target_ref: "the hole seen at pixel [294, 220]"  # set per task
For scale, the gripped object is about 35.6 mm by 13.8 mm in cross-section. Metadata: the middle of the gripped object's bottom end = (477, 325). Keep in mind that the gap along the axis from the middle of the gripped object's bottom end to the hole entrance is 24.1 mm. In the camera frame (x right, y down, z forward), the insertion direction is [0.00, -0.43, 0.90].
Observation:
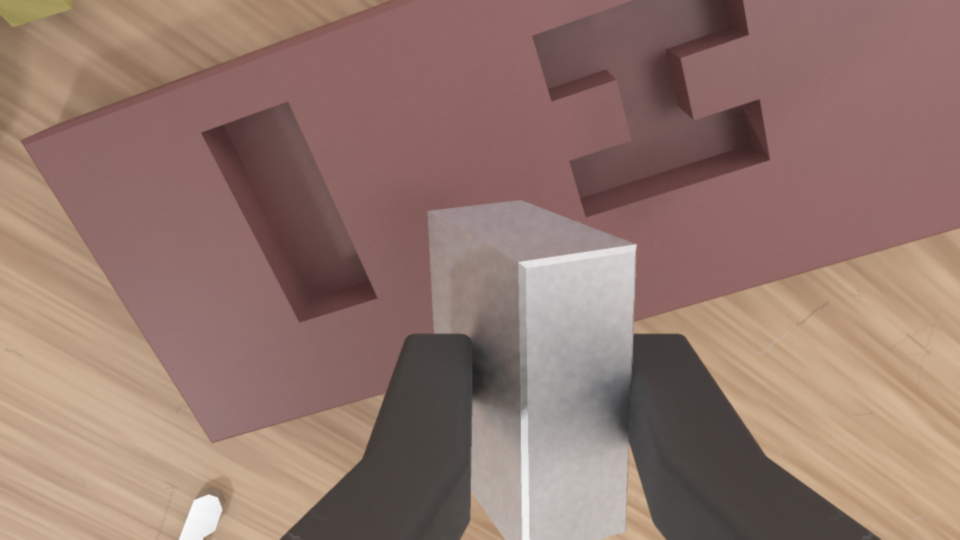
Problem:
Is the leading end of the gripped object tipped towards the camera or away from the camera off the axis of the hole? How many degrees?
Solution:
16 degrees away

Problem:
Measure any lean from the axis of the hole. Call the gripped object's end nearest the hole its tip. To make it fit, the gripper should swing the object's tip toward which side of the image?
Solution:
Right

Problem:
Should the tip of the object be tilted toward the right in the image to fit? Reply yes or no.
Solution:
yes

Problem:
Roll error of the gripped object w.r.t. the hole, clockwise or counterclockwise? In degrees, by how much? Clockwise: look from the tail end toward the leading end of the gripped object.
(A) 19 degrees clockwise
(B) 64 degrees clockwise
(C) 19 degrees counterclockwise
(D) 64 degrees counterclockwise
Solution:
A

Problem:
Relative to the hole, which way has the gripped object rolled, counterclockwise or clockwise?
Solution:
Clockwise
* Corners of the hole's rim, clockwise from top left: (200, 132), (288, 101), (377, 298), (299, 322)
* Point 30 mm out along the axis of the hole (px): (240, 302)
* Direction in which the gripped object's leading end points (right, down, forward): [-0.39, -0.26, 0.89]
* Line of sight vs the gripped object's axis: 30 degrees
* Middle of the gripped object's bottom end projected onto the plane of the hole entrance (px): (478, 256)
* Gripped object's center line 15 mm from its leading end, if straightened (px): (477, 385)
